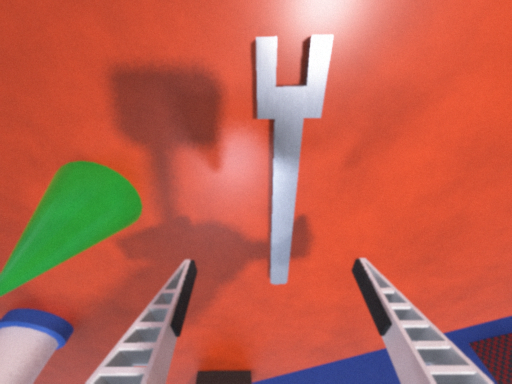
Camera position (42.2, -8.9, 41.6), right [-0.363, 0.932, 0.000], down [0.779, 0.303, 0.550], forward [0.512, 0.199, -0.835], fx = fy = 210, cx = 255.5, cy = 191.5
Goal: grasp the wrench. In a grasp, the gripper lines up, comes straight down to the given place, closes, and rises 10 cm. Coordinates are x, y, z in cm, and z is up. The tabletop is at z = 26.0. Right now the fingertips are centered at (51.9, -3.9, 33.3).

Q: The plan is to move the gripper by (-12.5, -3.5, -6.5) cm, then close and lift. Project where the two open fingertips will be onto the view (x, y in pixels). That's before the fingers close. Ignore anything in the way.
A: (210, 8) and (390, 5)

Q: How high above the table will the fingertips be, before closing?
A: 0.8 cm

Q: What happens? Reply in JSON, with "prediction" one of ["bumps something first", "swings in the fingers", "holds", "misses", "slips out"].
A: {"prediction": "misses"}
